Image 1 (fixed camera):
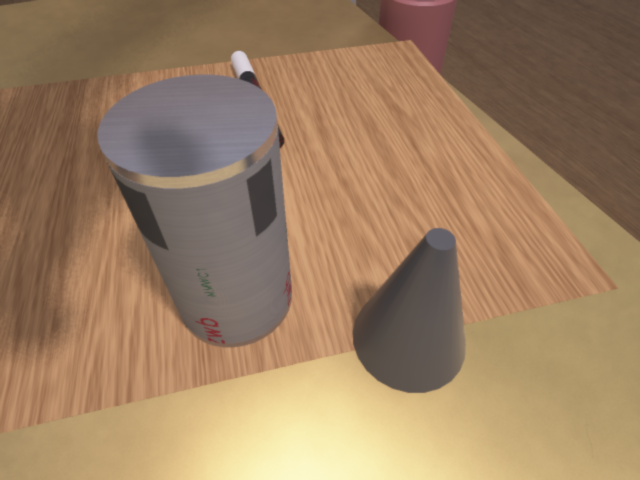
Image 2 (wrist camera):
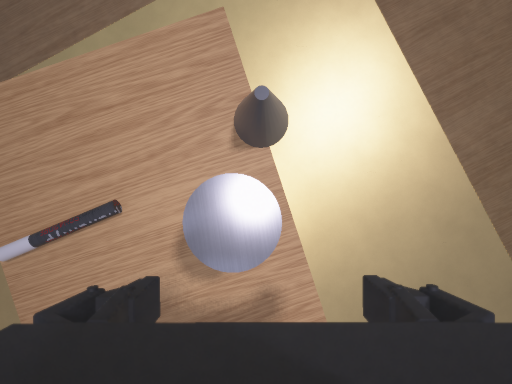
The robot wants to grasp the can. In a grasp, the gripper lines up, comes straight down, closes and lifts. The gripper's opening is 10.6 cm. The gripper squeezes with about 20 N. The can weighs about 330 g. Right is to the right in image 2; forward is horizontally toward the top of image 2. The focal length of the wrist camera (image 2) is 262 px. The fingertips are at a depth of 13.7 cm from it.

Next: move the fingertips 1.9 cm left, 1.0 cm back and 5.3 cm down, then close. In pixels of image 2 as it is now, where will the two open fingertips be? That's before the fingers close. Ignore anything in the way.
[161, 279] and [307, 279]

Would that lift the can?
No
